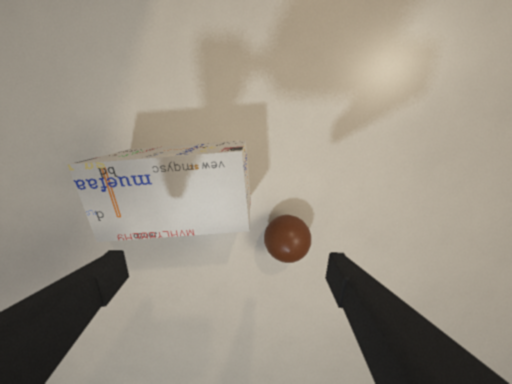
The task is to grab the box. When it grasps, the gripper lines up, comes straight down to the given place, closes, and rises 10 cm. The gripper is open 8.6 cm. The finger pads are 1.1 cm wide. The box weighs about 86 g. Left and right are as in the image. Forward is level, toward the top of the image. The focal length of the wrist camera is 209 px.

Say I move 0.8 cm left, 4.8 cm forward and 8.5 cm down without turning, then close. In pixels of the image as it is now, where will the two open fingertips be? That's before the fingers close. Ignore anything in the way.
(169, 133) and (285, 135)

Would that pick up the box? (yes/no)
no
